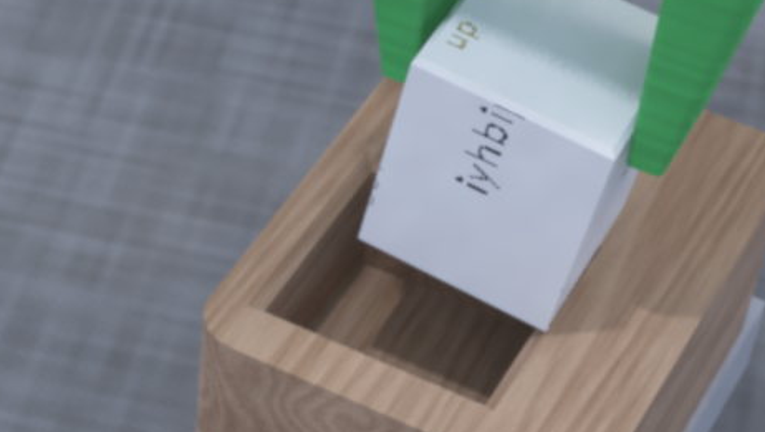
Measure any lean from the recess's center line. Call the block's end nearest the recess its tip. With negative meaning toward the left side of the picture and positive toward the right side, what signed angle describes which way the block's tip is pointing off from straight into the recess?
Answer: -6.8°

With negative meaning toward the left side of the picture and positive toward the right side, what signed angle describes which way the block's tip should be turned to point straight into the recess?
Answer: +6.8°

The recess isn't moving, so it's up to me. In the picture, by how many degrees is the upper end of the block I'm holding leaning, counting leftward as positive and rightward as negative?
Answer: -6.8°

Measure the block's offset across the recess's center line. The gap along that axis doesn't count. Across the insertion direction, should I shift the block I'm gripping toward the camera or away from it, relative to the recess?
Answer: I should shift it toward the camera.

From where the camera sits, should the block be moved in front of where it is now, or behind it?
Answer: in front

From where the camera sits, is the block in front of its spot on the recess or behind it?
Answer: behind

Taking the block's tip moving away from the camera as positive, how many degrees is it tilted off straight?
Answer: 2.2°

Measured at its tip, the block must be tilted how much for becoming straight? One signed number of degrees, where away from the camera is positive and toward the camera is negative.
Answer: -2.2°

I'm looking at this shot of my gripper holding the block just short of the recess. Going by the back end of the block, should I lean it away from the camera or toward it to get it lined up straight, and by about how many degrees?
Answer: Away from the camera, 2.2°

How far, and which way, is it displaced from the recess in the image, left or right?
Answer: 8.4 mm right
